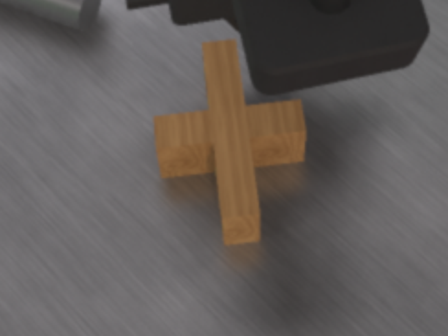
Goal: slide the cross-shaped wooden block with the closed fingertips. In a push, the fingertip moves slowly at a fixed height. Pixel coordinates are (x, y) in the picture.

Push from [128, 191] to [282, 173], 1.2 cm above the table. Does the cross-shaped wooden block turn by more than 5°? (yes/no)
yes
